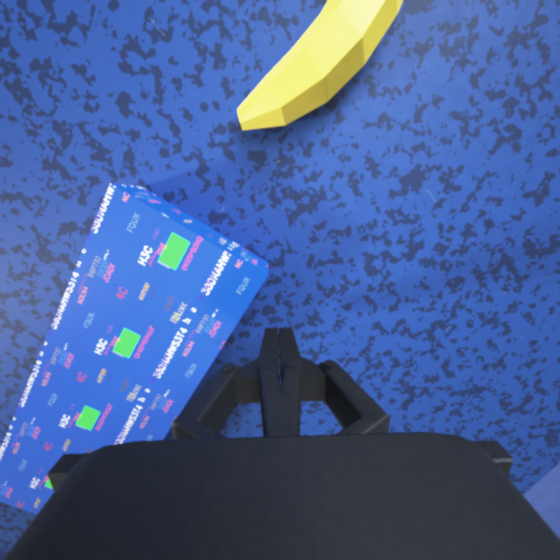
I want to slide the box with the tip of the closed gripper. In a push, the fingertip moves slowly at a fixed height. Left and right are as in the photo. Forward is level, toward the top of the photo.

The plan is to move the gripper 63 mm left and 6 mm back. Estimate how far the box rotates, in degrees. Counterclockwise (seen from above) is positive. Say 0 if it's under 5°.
15

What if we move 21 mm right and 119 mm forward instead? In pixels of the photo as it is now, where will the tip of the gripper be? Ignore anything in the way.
(327, 83)

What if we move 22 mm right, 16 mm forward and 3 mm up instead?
(320, 312)

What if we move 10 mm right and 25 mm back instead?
(295, 376)

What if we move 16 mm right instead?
(308, 337)

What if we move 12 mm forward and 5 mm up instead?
(279, 322)

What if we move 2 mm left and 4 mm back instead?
(274, 344)

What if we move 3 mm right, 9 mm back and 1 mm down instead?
(285, 350)
